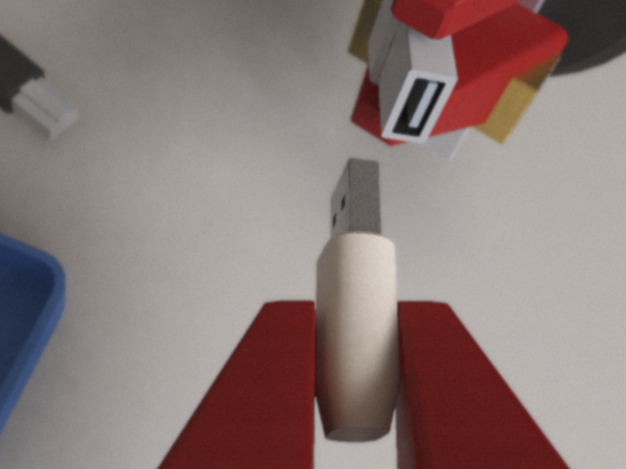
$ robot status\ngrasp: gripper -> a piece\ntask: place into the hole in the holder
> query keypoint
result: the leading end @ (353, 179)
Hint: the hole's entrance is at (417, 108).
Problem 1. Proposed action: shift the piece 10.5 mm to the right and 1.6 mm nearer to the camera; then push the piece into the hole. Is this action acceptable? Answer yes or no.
No. Swing the piece's tail end 8° nearer to the camera, pivoting on its leading end. Then make that move, and slide it straight in.

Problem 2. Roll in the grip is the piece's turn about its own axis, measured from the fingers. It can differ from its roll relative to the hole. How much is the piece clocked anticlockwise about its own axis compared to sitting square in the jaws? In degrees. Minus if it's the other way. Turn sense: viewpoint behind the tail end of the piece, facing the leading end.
-13

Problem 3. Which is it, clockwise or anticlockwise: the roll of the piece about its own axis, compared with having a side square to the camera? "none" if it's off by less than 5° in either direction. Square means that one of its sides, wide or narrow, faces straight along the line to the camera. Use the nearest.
Clockwise

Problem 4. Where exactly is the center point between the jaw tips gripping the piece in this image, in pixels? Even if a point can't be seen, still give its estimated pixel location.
(354, 313)

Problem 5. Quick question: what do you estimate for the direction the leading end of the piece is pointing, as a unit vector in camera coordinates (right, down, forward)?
[0.01, -0.88, 0.47]

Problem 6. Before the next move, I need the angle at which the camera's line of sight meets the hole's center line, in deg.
45

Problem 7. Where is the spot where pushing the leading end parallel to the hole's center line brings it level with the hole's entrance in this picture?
(351, 121)

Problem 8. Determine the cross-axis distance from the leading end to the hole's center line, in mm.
10.6
